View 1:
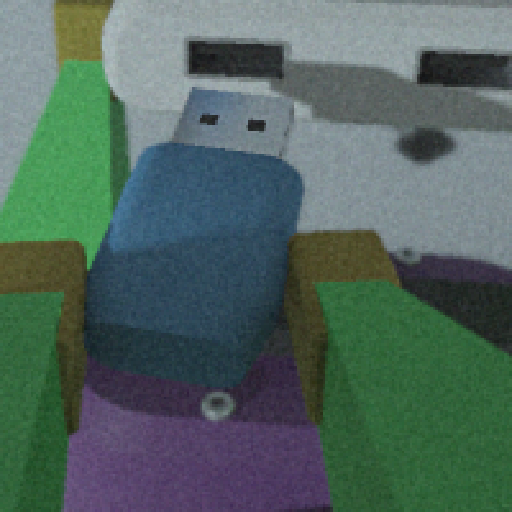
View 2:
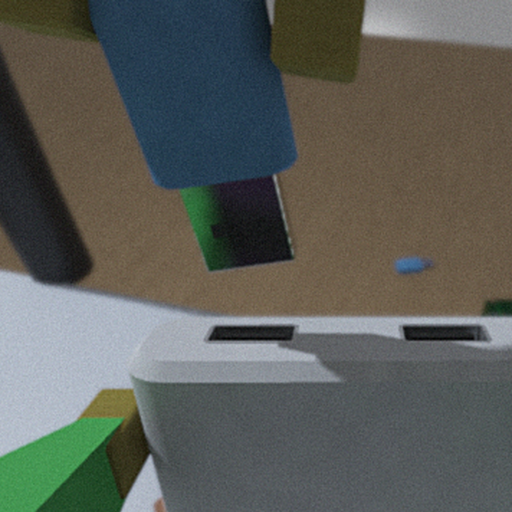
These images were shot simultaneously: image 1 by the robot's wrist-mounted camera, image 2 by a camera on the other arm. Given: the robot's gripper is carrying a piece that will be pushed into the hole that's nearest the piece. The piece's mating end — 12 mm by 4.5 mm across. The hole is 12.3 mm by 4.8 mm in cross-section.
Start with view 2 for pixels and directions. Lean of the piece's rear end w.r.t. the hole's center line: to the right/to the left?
left
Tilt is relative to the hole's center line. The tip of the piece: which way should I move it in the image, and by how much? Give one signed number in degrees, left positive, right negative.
9.5°
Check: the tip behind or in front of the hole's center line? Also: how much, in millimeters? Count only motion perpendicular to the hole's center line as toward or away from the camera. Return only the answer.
0.3 mm in front
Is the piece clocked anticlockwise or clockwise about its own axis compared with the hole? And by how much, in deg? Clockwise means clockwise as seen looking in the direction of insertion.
1.0 degrees anticlockwise
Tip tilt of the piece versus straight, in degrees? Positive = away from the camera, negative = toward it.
+5.0°
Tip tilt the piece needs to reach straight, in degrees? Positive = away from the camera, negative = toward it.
-5.0°
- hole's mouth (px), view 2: [252, 333]
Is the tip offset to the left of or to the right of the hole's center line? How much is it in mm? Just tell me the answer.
1.3 mm right
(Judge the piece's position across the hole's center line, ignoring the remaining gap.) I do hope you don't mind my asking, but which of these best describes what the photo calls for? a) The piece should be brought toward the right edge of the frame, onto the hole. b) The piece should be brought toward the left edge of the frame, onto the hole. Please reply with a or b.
b
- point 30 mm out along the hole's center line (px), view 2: [227, 111]
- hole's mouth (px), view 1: [236, 59]
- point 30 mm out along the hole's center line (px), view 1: [220, 204]
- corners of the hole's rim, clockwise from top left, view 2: [215, 326], [295, 326], [291, 341], [207, 341]
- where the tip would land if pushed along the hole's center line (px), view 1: [246, 60]
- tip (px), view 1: [242, 107]
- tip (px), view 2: [253, 260]
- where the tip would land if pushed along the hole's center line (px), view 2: [261, 333]
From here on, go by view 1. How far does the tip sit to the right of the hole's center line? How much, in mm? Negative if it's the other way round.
+1.3
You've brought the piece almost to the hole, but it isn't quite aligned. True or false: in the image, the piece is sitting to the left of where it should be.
False
